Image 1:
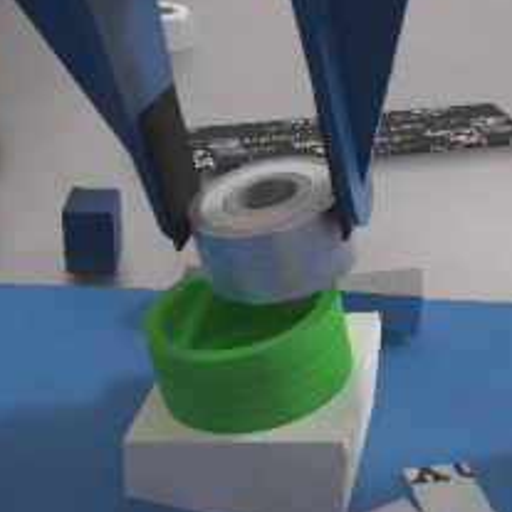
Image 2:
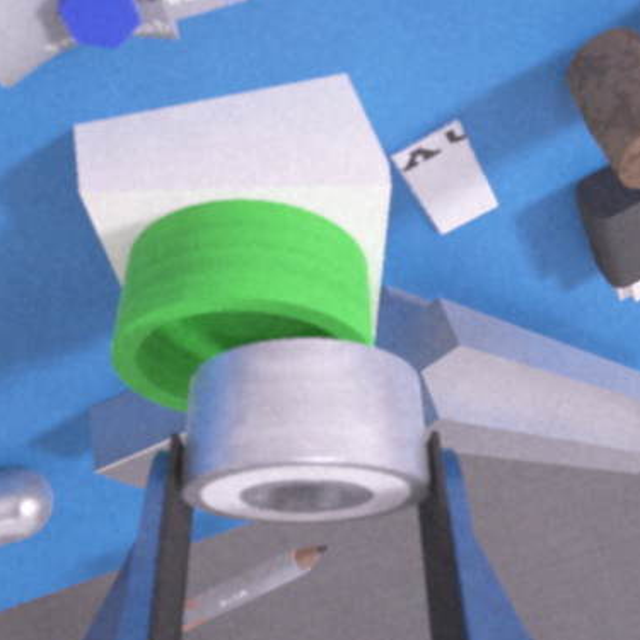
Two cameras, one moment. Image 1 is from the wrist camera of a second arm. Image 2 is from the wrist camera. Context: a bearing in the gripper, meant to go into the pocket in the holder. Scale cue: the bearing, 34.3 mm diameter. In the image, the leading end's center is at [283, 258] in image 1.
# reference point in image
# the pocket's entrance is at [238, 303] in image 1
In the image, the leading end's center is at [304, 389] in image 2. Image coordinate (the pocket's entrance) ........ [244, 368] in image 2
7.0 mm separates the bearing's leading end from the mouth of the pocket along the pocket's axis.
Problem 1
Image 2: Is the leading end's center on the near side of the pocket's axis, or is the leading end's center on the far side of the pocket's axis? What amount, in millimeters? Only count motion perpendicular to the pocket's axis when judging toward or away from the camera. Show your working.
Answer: Image 2: leading end at [304, 389], pocket at [244, 368]
Image 1: leading end at [283, 258], pocket at [238, 303]
Let g be the gap along the axis, d the offset away from image 2's camera, and s the offset to the right in image 2
s ≈ 9.5 mm
In image 2 it looks 2.8 mm out along the axis: 0.89 g + 0.45 d - 0.02 s = 2.8
In image 1 it looks 7.0 mm out along the axis: 0.88 g - 0.42 d - 0.22 s = 7.0
Solving: g = 6.9 mm, d = -7.1 mm
Answer: near side, 7.1 mm
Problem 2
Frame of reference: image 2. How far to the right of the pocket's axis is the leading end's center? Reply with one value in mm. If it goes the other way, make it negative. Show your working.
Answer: Leading end at [304, 389], pocket at [244, 368]
Gap along the axis ≈ 7.0 mm
Pushed straight in, it lands at [304, 349]
Its miss has a component of 59.4 px right
Scale that way ≈ 6.22 px/mm
Offset = 59.4 / 6.22 = 9.5 mm
Answer: +9.5
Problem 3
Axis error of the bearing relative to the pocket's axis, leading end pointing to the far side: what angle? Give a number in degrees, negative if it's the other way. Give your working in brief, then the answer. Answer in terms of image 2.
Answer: If it were straight, the bearing would be seen about 65° from end-on
It's seen about 68° from end-on
Its tail end leans 68 - 65 = 3° to the far side, so its leading end points to the near side
Answer: -3
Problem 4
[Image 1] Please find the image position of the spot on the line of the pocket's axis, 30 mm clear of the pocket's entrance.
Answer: [205, 177]
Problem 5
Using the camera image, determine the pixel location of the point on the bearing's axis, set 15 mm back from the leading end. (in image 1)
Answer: [267, 196]
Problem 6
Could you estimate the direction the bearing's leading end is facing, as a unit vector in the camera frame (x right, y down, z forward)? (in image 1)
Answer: [0.25, 0.85, 0.46]
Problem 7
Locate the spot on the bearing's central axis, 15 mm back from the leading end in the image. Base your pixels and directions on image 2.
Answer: [305, 491]
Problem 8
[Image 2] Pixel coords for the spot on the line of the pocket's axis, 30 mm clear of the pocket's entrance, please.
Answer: [234, 563]
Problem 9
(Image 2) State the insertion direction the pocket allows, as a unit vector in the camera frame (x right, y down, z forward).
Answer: [-0.01, -0.80, 0.60]
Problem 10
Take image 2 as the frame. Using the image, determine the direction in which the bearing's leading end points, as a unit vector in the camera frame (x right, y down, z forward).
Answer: [-0.01, -0.83, 0.55]
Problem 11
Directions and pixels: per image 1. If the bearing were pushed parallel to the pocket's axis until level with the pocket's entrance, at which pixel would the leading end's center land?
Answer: [289, 286]
